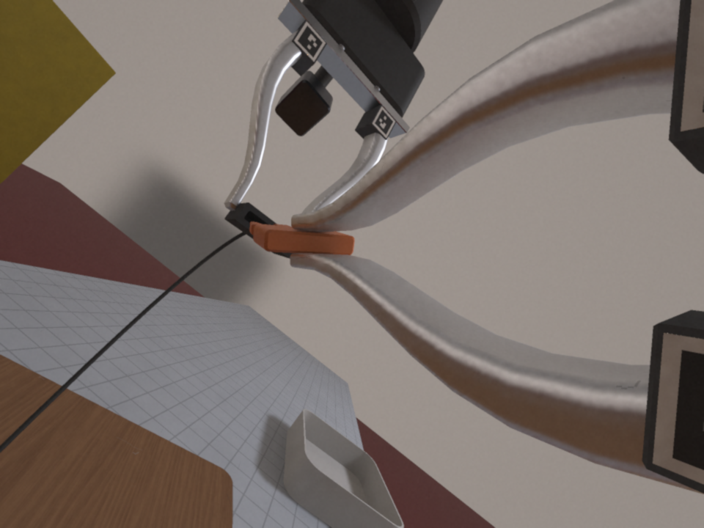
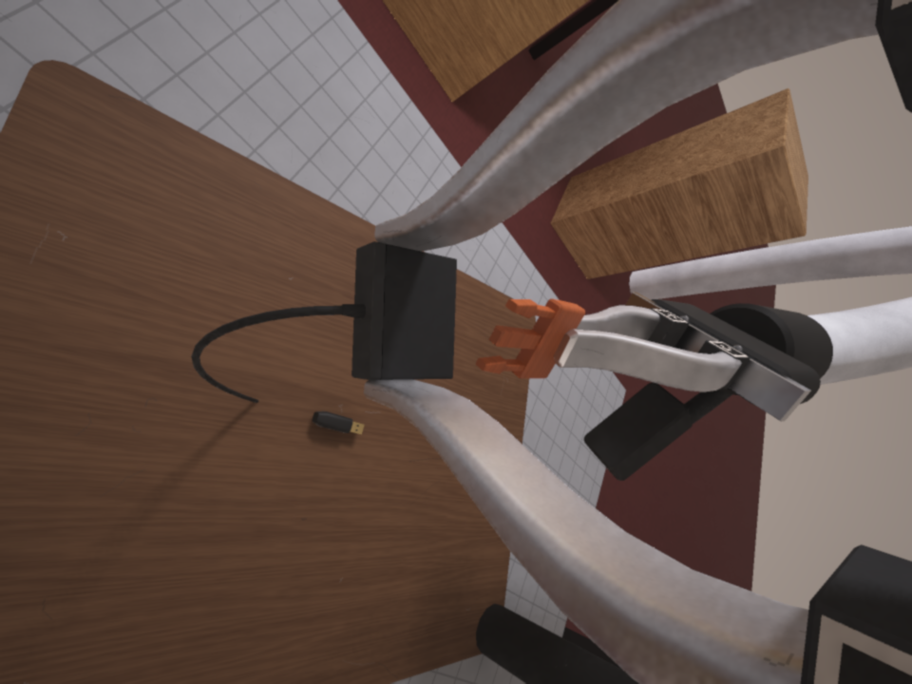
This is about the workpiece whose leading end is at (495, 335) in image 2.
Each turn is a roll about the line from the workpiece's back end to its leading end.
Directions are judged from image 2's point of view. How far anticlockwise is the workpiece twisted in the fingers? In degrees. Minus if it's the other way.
1

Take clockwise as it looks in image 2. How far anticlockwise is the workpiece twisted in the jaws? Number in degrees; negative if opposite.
1
